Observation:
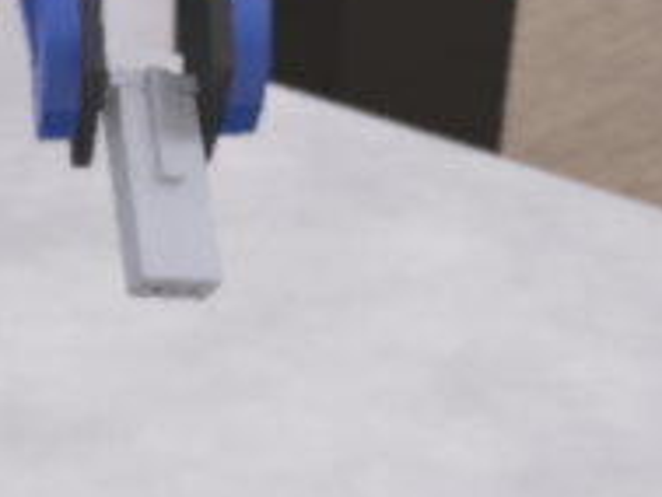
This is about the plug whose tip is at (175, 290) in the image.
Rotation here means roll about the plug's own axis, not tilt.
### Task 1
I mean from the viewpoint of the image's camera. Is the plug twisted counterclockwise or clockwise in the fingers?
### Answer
Clockwise
